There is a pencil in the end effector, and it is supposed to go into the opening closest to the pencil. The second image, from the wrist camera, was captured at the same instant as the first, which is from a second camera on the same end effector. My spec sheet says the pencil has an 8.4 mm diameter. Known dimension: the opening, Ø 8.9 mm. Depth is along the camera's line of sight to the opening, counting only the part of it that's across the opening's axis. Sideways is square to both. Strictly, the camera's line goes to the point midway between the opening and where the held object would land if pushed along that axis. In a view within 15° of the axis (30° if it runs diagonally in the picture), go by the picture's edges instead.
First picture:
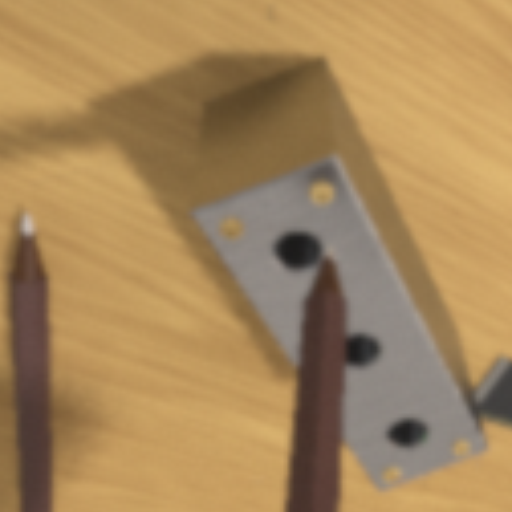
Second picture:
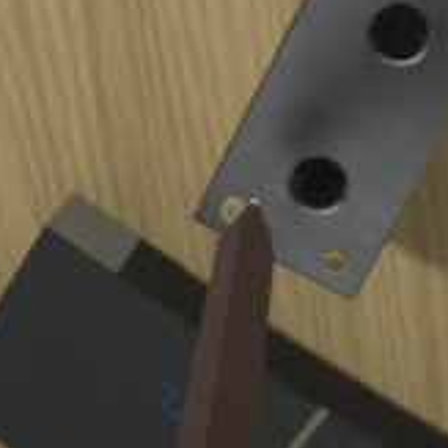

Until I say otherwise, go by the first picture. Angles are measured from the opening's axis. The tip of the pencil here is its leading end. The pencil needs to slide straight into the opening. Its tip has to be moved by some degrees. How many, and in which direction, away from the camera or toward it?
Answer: 6 degrees, away from the camera.
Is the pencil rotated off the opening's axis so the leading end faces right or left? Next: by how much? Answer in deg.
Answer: right, 5°
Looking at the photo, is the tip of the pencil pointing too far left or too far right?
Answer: It's pointing too far right.
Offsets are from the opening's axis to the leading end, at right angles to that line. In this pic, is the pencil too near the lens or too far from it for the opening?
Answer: Too near
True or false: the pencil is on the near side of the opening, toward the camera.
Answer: True
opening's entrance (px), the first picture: [298, 252]
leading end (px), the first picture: [329, 247]
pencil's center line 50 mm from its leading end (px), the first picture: [315, 465]
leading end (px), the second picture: [254, 200]
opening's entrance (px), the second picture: [317, 185]
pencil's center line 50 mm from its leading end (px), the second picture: [228, 365]
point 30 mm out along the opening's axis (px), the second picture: [284, 266]
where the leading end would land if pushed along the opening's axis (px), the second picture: [264, 180]
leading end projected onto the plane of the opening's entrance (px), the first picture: [327, 223]
